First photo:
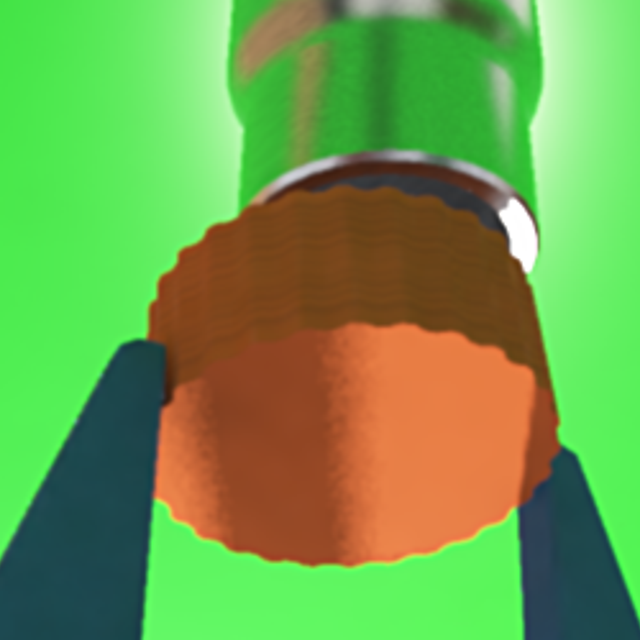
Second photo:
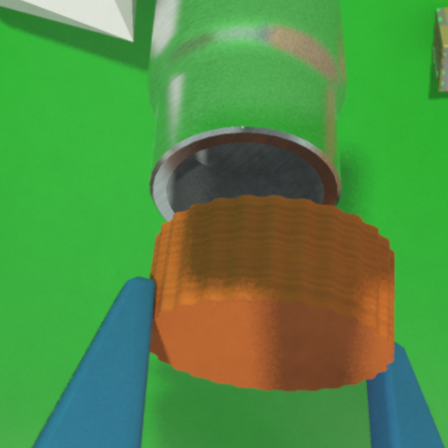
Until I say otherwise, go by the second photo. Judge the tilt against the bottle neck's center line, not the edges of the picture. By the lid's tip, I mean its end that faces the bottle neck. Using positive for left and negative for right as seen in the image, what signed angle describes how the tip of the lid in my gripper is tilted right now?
-4.4°
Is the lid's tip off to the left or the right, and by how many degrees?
The right, 4.4°
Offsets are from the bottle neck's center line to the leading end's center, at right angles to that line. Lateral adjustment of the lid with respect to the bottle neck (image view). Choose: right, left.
Left
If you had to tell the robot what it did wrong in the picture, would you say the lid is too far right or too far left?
I'd say it's too far right.
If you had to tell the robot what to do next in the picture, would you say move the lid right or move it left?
I'd say move it left.
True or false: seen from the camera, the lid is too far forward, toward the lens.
False
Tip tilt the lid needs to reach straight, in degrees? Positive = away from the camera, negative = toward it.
+7.7°
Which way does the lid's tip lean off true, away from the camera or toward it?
Toward
